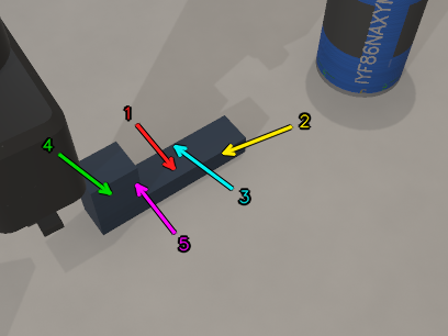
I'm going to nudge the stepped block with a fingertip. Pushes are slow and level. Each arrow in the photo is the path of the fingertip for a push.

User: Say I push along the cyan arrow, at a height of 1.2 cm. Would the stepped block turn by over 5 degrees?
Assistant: Yes.
